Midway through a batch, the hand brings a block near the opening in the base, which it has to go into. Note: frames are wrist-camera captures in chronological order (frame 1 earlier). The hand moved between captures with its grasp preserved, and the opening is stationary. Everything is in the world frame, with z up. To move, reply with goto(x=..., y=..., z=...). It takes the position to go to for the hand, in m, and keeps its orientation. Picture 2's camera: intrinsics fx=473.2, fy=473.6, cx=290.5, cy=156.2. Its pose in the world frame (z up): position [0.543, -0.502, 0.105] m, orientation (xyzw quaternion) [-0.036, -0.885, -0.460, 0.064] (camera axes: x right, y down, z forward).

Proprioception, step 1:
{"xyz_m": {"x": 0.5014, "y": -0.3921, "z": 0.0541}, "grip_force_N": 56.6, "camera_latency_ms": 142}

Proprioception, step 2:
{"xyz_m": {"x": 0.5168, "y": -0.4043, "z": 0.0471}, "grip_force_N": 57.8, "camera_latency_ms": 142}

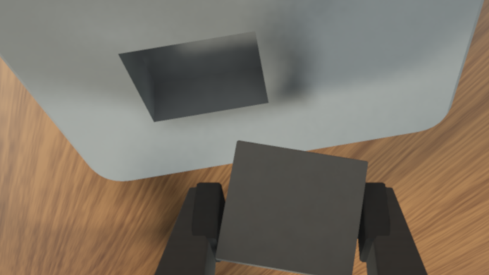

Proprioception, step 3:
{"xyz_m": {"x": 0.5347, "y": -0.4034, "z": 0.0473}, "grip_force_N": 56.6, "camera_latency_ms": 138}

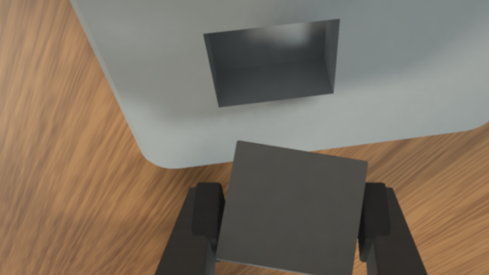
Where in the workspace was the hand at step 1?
{"x": 0.5014, "y": -0.3921, "z": 0.0541}
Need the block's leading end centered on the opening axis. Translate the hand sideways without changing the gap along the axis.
goto(x=0.5384, y=-0.4158, z=0.0473)
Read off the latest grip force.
56.6 N
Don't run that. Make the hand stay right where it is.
goto(x=0.5347, y=-0.4034, z=0.0473)
